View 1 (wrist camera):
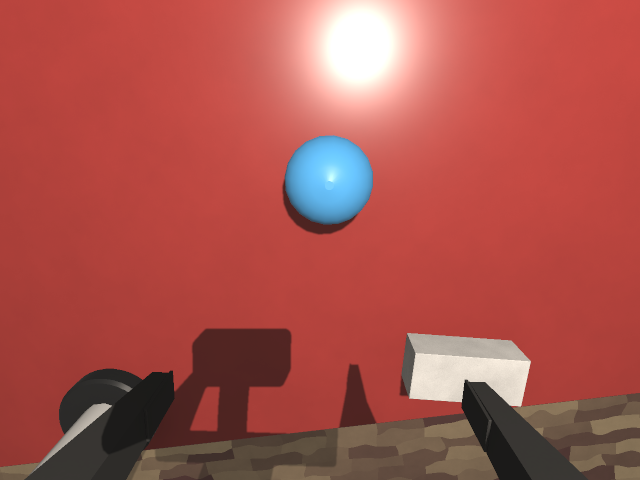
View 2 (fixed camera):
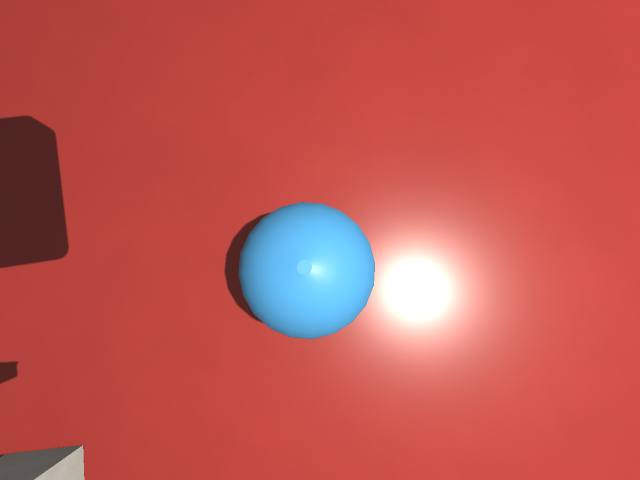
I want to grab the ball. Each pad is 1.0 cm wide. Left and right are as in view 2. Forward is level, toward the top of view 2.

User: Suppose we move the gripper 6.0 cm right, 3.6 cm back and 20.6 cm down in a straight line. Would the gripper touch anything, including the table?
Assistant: Yes
